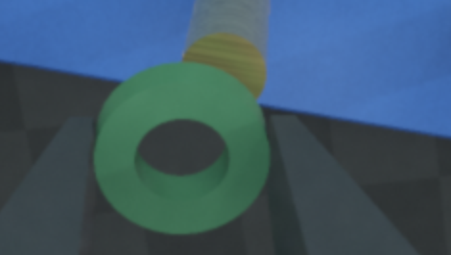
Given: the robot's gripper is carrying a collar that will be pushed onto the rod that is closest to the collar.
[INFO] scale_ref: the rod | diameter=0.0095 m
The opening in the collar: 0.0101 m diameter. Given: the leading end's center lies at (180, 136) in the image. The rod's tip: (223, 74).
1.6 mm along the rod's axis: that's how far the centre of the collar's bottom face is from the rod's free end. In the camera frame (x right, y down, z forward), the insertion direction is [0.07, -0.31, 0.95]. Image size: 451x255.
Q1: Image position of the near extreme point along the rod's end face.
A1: (230, 33)
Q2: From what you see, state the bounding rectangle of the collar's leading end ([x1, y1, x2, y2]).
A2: [95, 60, 265, 208]
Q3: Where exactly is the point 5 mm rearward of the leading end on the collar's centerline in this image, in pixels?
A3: (182, 160)
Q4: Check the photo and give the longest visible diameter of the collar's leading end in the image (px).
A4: 170 px
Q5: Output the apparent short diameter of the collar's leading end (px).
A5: 147 px
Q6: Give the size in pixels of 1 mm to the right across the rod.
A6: 9.2
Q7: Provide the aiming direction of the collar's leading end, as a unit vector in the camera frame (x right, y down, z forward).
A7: [-0.04, -0.43, 0.90]
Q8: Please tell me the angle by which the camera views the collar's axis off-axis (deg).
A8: 30 deg
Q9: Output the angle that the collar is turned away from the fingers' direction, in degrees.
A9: 0 deg
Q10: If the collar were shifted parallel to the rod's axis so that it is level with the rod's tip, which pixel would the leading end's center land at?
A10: (182, 131)
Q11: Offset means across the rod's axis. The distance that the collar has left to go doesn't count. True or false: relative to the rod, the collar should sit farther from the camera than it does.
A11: False
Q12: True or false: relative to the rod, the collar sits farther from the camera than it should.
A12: True
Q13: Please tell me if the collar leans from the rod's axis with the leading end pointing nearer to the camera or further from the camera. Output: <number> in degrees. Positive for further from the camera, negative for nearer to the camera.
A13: -6
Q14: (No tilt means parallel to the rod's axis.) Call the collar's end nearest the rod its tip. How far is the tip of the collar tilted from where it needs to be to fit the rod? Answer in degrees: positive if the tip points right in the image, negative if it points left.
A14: -7°
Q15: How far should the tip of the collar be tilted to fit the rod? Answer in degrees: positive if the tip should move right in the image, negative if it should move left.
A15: +7°
